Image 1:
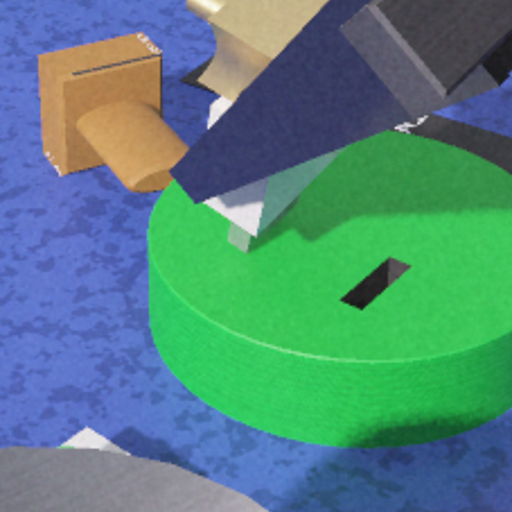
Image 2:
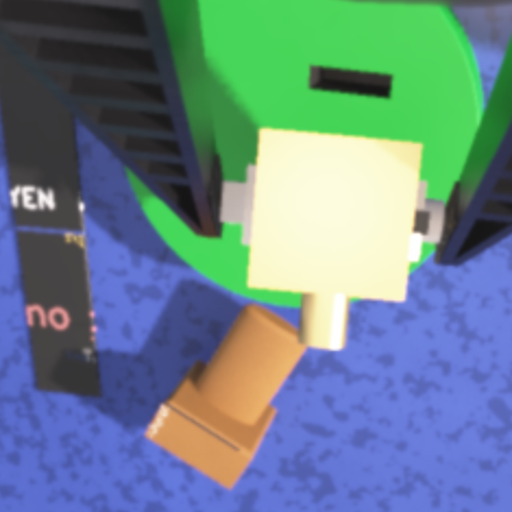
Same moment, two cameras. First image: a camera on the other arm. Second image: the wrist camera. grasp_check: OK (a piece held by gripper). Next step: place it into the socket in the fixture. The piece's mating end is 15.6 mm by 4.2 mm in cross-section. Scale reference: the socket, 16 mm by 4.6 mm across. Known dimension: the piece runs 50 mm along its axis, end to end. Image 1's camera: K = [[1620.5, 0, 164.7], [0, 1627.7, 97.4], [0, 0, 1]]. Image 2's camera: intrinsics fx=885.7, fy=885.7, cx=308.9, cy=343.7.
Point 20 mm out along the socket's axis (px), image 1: (382,182)
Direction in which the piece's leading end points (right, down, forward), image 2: [0.03, -0.18, 0.98]
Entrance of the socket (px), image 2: (350,81)
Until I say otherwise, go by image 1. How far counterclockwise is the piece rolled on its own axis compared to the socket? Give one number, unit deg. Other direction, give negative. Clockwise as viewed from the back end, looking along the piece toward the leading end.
1
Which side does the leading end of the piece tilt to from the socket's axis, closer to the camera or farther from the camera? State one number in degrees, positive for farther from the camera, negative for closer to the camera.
16
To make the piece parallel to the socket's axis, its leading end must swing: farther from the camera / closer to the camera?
Closer
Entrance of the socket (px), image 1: (376,282)
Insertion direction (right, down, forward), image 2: [0.21, -0.41, 0.89]
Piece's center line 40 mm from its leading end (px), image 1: (298,62)
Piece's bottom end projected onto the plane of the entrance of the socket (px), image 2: (335,204)
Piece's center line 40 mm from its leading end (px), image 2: (333,213)
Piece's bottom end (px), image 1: (262,223)
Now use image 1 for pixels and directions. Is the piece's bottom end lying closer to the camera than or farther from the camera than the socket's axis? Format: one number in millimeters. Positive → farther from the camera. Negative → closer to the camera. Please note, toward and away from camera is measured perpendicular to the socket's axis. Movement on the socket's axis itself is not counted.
13.2
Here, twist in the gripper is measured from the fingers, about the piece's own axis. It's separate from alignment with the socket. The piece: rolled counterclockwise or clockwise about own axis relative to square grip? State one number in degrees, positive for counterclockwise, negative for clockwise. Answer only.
1
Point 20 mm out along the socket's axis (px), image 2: (329,99)
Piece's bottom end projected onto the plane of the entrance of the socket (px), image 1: (262,232)
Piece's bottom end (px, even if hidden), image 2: (334,206)
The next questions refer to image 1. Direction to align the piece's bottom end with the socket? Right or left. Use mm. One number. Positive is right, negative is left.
19.9
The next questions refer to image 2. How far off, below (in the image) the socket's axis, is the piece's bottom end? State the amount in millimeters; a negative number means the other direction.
23.8
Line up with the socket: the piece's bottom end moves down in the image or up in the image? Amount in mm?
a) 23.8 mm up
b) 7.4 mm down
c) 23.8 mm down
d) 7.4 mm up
a
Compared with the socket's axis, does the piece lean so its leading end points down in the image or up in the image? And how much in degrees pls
Down, 14°
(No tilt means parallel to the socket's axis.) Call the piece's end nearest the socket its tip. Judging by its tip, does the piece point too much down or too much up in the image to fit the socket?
down
